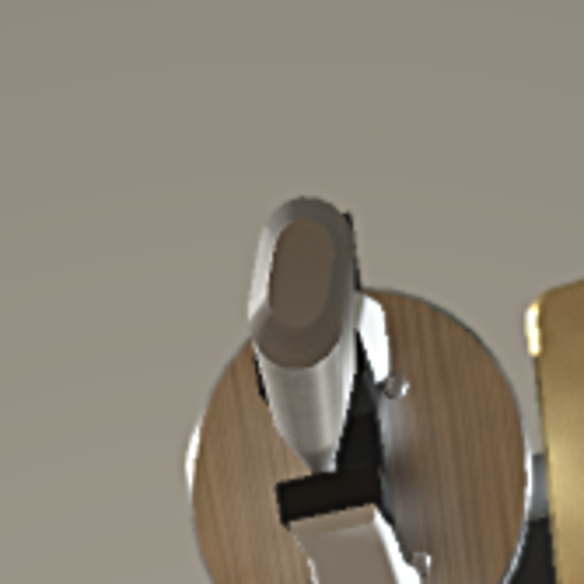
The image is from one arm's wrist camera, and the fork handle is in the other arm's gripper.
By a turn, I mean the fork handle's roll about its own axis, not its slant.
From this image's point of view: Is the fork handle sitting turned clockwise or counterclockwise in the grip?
clockwise

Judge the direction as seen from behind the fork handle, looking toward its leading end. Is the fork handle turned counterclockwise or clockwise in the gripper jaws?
counterclockwise

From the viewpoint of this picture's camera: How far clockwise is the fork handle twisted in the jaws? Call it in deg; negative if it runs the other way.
+22.1

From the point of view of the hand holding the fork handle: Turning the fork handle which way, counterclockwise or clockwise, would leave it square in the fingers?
clockwise

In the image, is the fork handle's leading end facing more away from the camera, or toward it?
toward
